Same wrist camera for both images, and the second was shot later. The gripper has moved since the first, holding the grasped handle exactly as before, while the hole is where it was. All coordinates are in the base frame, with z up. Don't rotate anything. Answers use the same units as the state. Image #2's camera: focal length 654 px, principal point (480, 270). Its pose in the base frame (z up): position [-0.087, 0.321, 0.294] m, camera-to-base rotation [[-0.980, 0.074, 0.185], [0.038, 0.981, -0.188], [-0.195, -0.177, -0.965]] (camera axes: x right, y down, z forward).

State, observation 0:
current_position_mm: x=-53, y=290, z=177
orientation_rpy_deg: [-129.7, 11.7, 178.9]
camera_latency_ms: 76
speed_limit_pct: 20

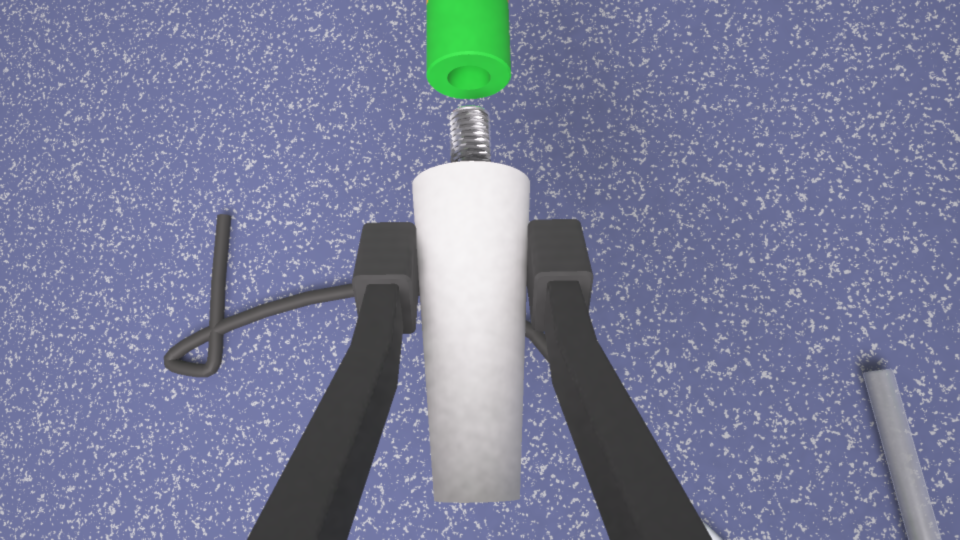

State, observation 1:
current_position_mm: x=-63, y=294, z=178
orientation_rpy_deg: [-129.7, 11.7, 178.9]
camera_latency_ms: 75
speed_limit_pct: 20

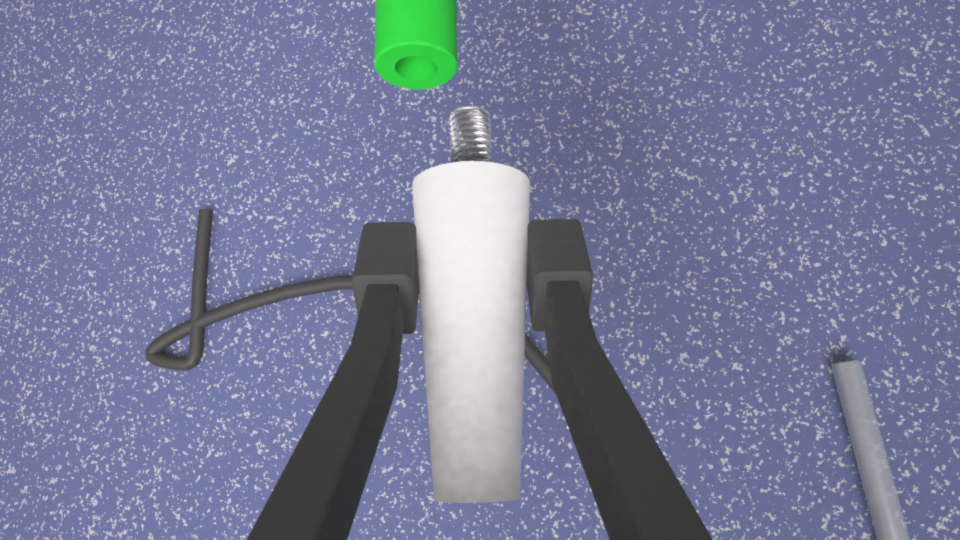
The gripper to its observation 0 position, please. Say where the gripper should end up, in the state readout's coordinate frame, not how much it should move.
x=-53, y=290, z=177
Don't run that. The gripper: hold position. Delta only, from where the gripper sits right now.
x=0, y=0, z=0
